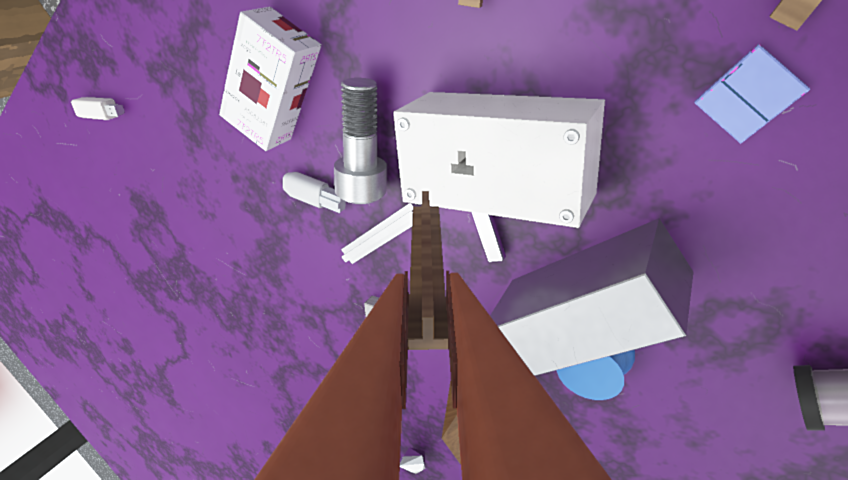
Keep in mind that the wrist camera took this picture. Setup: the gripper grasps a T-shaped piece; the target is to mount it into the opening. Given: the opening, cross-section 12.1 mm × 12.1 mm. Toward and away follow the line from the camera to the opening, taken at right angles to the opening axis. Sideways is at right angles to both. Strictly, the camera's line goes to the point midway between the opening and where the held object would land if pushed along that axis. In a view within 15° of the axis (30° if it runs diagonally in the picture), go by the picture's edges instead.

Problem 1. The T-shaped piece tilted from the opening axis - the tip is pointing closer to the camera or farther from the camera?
farther
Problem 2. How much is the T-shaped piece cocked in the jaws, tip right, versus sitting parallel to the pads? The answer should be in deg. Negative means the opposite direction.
0
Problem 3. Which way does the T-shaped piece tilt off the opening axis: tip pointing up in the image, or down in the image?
up
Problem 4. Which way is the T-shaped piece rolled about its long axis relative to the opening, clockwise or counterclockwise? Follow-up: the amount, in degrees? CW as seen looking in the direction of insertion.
clockwise, 3°
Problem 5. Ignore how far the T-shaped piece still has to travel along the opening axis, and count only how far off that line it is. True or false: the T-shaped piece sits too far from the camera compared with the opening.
False
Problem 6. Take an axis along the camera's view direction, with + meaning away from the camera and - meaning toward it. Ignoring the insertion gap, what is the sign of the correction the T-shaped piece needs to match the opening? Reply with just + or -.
+
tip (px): [425, 202]
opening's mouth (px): [462, 162]
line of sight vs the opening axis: 32°
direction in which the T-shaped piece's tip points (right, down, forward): [0.00, -0.47, 0.88]
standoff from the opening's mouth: 49.3 mm
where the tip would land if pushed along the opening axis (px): [473, 159]
